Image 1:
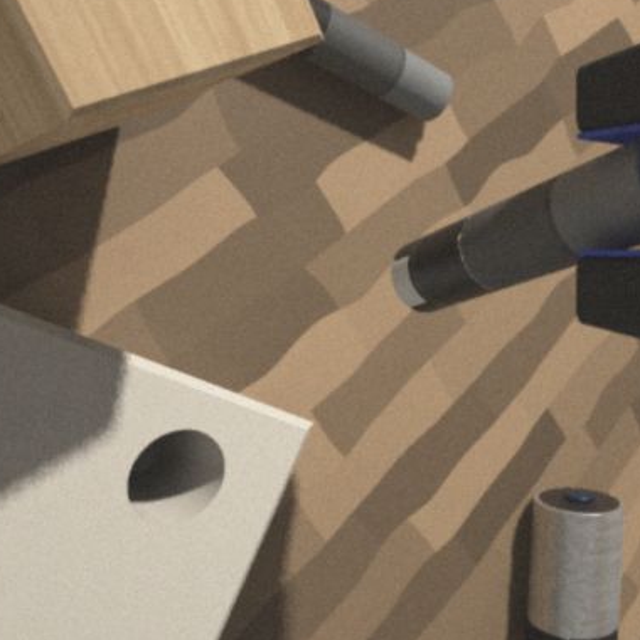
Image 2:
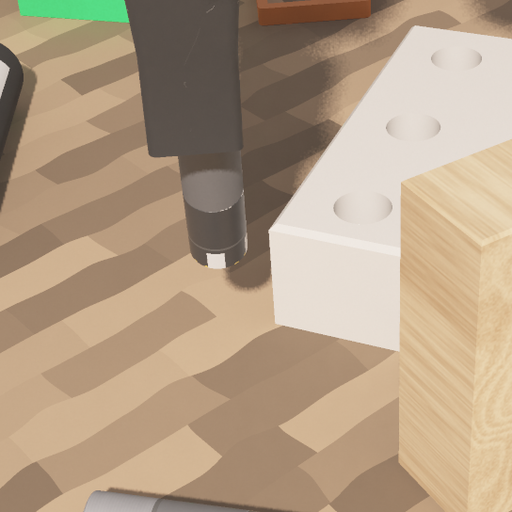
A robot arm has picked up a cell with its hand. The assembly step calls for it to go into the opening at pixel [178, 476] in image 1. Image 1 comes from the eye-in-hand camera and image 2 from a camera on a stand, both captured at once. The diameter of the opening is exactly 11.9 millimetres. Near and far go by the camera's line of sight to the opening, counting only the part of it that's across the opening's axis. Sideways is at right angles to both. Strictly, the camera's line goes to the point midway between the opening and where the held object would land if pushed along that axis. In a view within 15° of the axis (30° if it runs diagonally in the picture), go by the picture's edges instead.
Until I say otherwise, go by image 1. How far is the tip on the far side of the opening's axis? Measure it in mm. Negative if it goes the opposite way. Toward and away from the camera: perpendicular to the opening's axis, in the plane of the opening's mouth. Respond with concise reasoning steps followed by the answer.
Image 1: tip at (420, 277), opening at (178, 476)
Image 2: tip at (218, 247), opening at (362, 207)
Let g be the gap along the axis, d the offset away from image 1's camera, and s the offset downward in image 1
s ≈ -33.4 mm
In image 1 it looks 9.0 mm out along the axis: 0.41 g + 0.84 d + 0.35 s = 9.0
In image 2 it looks -6.7 mm out along the axis: 0.82 g + 0.13 d + 0.55 s = -6.7
Solving: g = 11.2 mm, d = 19.2 mm
Final answer: 19.2
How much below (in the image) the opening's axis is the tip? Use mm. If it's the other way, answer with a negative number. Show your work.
Tip at (420, 277), opening at (178, 476)
Gap along the axis ≈ 11.3 mm
Pushed straight in, it lands at (377, 275)
Its miss has a component of 243.9 px toward the top of the picture
Scale that way ≈ 7.3 px/mm
Offset = 243.9 / 7.3 = 33.4 mm
Final answer: -33.4
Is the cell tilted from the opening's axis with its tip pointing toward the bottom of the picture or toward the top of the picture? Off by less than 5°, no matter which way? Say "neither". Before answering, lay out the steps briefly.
Tip at (420, 277)
30 mm back along its center line: (571, 219)
If it were straight, that would be at (577, 286)
The difference has a component of 61.2 px toward the top of the picture
At about 8.48 px/mm, that's 61.2 / 8.48 = 7.2 mm
Its back end leans asin(7.2 / 30) = 14° that way, so its tip points toward the bottom of the picture
Final answer: Down
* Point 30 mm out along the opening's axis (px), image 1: (286, 549)
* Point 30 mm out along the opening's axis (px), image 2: (361, 74)
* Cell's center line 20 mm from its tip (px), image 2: (211, 172)
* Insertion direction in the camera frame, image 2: [0.06, 0.77, 0.63]
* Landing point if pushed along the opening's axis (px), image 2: (223, 296)
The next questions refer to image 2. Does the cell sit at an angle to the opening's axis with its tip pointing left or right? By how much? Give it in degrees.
Left, 1°
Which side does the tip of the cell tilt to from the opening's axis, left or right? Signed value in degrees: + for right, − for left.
-1
